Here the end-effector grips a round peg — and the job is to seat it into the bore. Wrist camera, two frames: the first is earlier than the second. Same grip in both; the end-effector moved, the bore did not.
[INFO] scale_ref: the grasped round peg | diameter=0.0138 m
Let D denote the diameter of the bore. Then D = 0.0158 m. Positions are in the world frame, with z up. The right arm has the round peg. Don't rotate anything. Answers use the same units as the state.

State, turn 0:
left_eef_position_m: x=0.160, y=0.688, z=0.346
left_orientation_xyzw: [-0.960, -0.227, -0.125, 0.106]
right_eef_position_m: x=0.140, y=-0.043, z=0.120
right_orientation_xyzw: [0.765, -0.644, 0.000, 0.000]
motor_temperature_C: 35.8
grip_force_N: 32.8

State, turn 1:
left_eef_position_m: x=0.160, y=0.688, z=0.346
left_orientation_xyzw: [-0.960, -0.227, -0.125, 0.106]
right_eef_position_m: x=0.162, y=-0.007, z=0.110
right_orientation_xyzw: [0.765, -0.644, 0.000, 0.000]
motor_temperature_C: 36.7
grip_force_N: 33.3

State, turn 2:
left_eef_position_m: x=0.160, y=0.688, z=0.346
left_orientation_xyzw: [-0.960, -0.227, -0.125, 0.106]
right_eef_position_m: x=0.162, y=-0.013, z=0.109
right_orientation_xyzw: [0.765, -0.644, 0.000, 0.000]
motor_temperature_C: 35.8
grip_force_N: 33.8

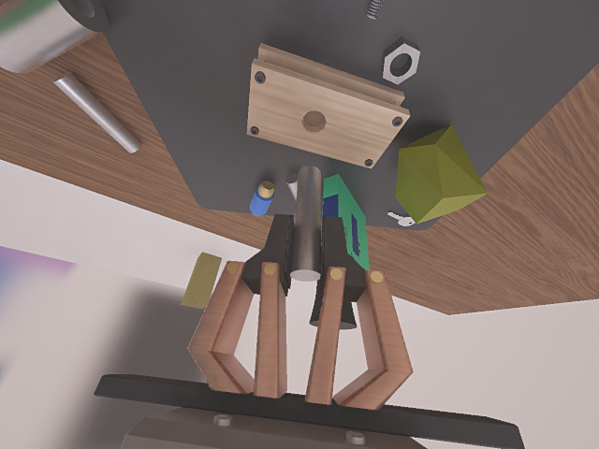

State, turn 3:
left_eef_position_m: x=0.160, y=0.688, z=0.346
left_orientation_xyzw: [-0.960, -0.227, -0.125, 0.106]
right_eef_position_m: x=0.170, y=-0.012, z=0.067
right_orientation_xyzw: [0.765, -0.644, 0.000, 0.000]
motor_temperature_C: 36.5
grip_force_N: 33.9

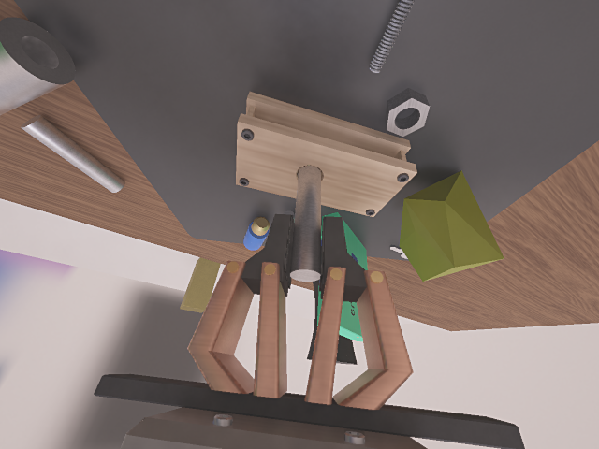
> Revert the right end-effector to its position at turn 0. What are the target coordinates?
x=0.140, y=-0.043, z=0.120
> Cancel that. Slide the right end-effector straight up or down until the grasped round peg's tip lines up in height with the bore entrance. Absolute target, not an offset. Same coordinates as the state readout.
x=0.170, y=-0.012, z=0.067
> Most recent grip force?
33.9 N
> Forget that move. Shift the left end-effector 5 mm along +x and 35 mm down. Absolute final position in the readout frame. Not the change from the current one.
x=0.165, y=0.688, z=0.311
